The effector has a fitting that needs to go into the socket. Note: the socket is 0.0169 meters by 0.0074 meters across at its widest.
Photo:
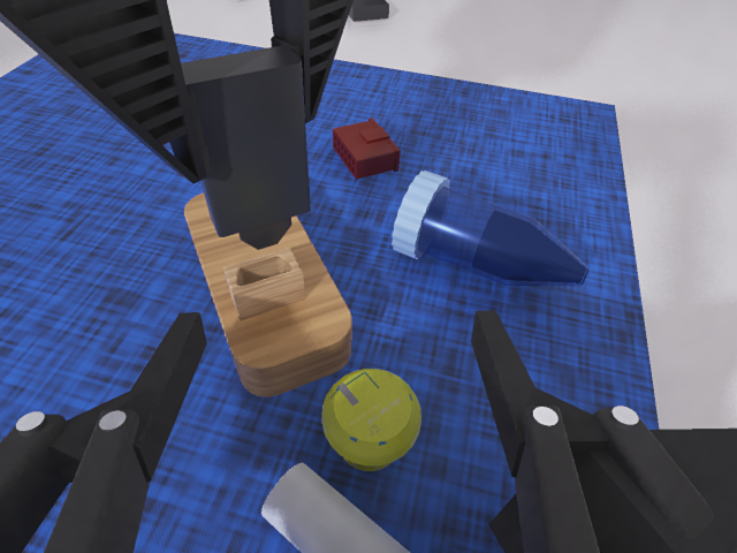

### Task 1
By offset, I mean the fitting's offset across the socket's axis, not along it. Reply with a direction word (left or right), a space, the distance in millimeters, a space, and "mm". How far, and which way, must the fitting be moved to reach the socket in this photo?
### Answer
left 2.3 mm
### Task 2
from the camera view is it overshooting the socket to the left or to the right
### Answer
to the right
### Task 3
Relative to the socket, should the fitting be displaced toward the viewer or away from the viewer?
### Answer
Toward the viewer
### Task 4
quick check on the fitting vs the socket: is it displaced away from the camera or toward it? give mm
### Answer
away from the camera, 6.8 mm
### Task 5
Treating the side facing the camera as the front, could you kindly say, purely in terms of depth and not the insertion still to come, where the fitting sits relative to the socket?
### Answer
Behind it
